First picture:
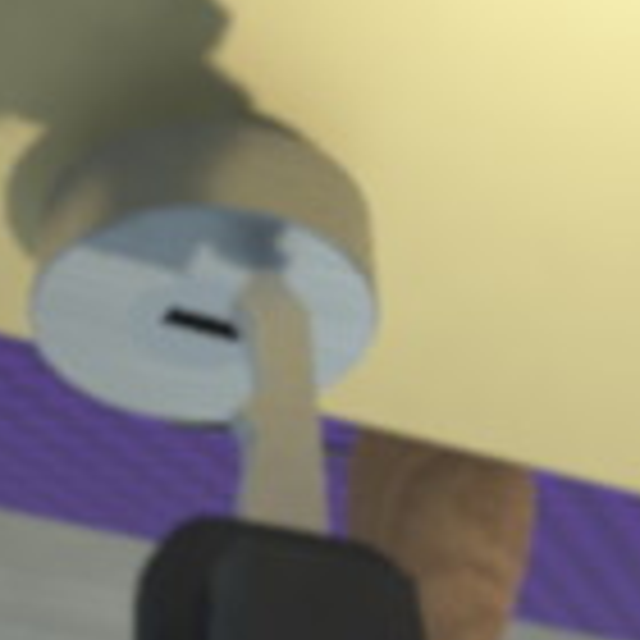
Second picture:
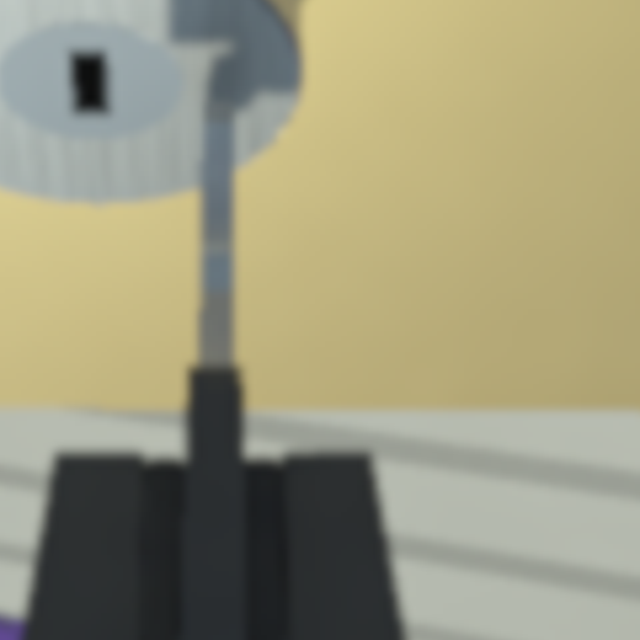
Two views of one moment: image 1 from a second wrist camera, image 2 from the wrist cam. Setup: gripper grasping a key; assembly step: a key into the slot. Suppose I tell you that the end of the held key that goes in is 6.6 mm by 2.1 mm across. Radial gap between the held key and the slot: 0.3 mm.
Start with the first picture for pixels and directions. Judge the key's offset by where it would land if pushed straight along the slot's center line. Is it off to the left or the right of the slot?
right
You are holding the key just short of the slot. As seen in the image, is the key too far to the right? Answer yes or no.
Yes
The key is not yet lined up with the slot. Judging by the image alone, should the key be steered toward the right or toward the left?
Toward the left
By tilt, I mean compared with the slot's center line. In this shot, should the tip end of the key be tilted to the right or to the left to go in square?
It should be tilted to the right.
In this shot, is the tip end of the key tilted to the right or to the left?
It's tilted to the left.
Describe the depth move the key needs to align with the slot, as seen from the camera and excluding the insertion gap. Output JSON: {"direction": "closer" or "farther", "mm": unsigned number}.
{"direction": "farther", "mm": 7.4}
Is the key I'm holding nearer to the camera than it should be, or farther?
It's nearer than it should be.
